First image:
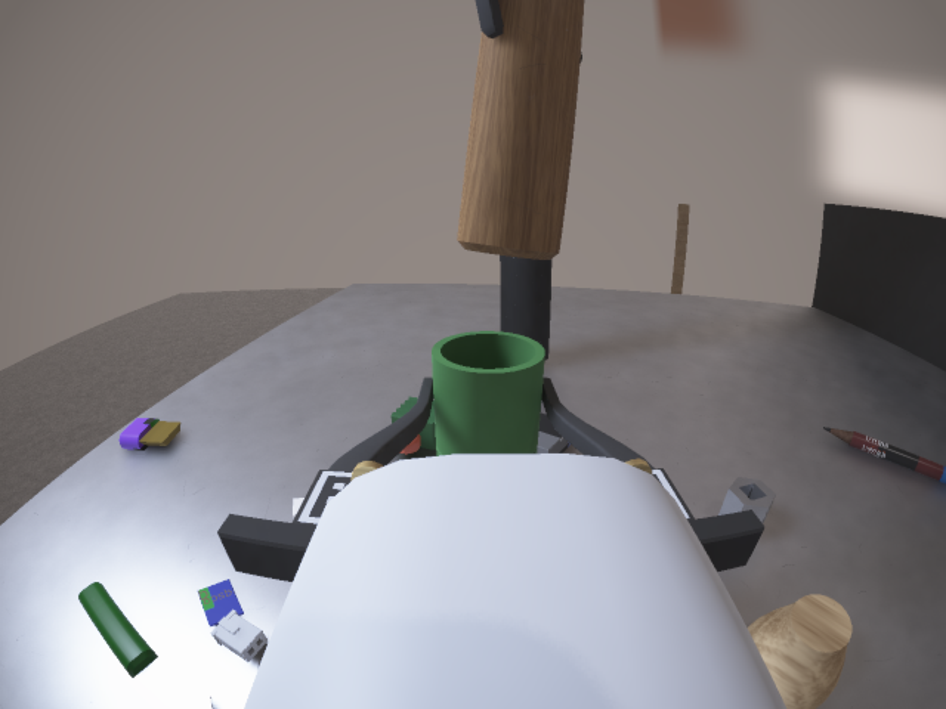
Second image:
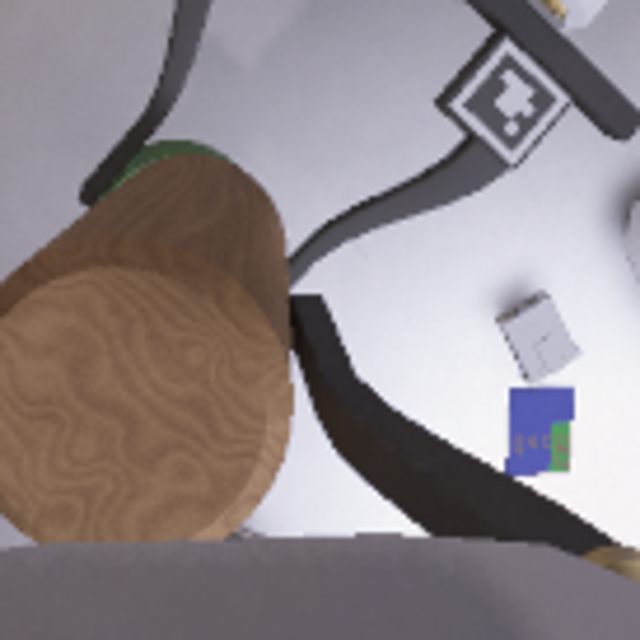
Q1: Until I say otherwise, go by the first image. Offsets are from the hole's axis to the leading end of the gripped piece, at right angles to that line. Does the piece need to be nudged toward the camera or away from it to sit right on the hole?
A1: Away from it

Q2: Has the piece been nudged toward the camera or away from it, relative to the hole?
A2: Toward it

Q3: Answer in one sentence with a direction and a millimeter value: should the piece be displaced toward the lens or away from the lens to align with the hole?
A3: It should be displaced 2.8 mm away from the lens.

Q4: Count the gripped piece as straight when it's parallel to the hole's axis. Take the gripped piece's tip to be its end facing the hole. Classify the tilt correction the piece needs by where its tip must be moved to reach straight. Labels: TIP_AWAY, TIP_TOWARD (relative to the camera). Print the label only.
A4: TIP_AWAY

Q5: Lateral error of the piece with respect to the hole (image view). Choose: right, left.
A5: Right

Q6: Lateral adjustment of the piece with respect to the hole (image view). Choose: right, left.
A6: Left

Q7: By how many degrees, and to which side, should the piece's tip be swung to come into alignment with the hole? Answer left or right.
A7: 6 degrees, right

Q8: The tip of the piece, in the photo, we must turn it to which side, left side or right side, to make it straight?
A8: right

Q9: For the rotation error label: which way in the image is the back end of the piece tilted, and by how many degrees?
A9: Right, 6°
